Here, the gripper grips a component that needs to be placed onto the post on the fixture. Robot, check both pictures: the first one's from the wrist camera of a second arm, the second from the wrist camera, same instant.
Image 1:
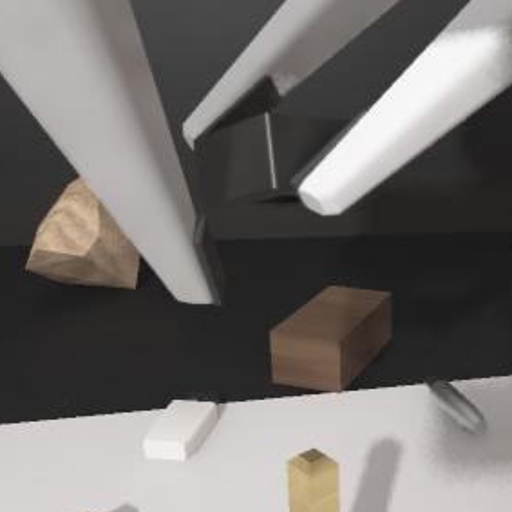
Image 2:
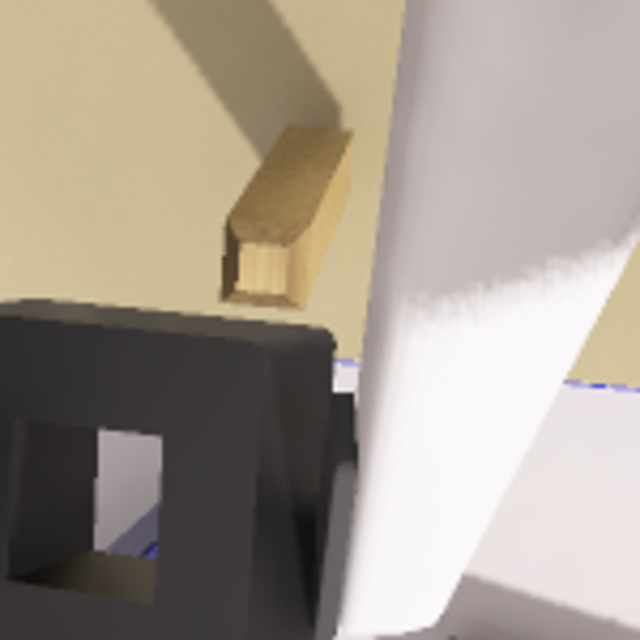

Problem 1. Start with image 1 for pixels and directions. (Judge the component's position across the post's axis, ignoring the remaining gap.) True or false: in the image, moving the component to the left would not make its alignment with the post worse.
False
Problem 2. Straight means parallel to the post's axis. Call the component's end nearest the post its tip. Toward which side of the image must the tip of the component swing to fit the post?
Left
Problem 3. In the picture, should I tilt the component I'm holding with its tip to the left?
Yes
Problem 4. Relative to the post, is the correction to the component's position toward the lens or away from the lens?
Away from the lens
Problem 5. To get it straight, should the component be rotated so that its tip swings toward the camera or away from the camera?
Away from the camera
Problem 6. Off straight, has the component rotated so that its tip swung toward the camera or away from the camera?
Toward the camera
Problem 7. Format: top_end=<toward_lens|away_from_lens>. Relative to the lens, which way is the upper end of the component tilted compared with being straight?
top_end=away_from_lens
